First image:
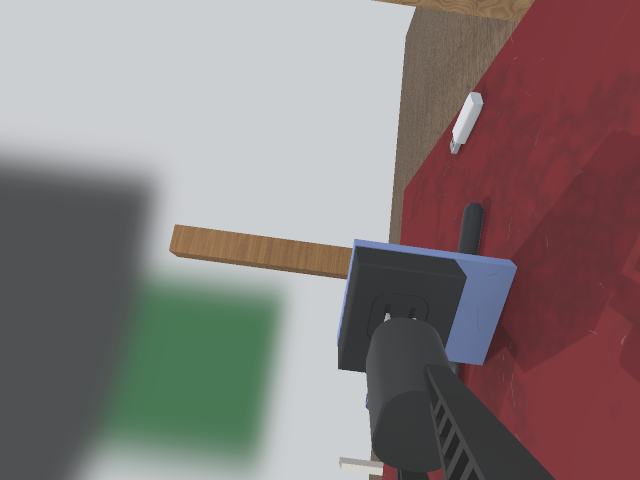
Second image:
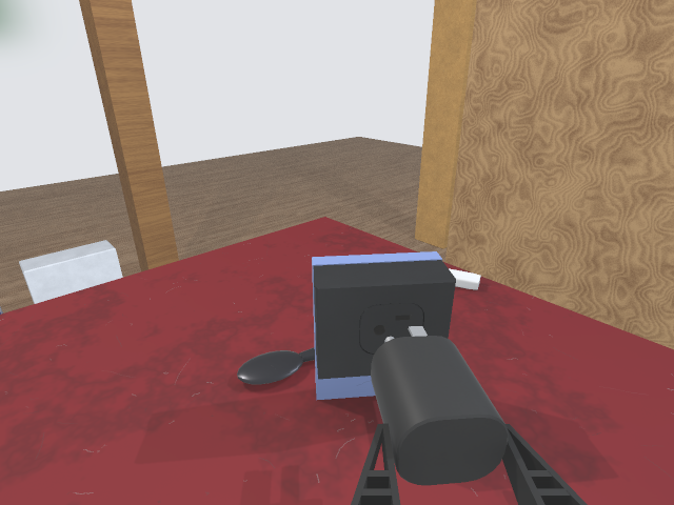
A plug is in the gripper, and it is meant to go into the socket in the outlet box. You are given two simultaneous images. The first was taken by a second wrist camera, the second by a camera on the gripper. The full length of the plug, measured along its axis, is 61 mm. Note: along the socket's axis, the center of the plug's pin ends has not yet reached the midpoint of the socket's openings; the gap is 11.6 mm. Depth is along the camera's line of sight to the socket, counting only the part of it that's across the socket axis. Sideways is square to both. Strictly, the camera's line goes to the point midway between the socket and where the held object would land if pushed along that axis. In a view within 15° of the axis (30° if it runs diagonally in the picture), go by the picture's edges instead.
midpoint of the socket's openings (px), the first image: (397, 320)
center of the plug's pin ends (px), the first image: (396, 329)
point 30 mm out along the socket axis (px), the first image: (407, 359)
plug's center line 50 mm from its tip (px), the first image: (414, 408)
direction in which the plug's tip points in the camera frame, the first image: [0.06, -0.35, 0.94]
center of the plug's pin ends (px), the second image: (402, 339)
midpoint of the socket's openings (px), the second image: (391, 329)
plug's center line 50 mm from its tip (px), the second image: (441, 426)
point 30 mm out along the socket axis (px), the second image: (407, 372)
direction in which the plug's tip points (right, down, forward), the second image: [-0.11, -0.39, 0.91]
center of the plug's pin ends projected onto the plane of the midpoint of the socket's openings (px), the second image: (396, 324)
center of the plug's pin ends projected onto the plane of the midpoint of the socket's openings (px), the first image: (393, 316)
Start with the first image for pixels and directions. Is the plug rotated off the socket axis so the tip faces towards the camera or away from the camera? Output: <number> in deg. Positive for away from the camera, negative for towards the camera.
2
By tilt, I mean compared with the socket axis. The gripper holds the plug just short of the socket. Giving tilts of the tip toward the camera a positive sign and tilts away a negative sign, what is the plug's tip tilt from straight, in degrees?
-2°
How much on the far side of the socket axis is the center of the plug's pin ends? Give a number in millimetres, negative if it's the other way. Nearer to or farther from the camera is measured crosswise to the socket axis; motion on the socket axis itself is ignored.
-3
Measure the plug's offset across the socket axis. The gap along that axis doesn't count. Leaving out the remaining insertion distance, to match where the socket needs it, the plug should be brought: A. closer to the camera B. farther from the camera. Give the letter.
B
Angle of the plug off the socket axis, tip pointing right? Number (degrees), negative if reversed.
1
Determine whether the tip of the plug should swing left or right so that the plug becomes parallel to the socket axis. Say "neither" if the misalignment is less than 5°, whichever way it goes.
neither
